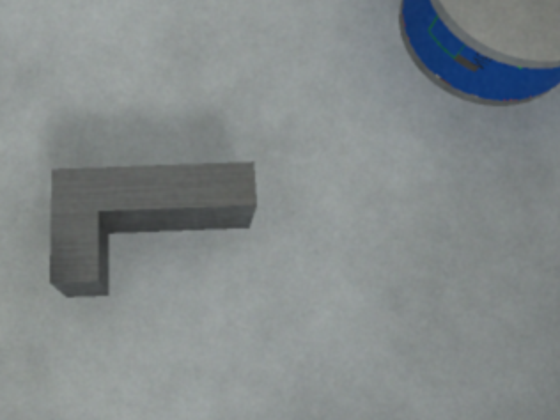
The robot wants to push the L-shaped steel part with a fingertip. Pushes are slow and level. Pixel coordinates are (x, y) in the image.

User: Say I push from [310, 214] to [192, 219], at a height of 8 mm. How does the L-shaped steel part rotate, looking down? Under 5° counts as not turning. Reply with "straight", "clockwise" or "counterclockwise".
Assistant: straight
